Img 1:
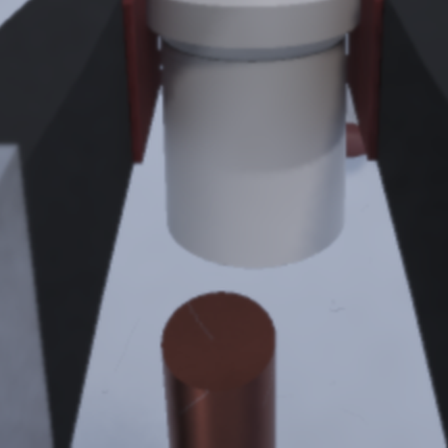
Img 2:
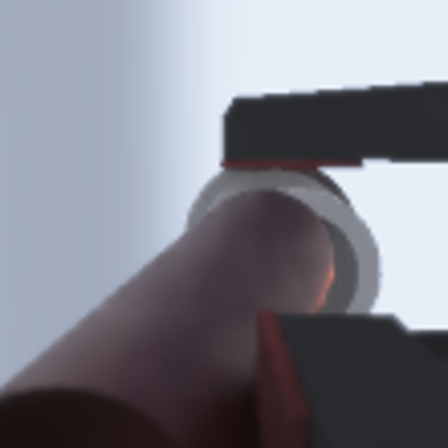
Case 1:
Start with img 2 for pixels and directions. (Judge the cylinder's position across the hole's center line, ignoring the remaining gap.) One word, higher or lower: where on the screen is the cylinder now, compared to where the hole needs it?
higher

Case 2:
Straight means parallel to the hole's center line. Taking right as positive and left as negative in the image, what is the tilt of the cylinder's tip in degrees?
12°

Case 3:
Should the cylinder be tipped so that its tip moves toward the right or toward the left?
Its tip should move toward the left.

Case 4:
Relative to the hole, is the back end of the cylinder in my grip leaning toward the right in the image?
No

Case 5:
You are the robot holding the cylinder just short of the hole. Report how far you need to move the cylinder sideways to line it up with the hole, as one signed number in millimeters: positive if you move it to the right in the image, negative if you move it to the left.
+6.0 mm
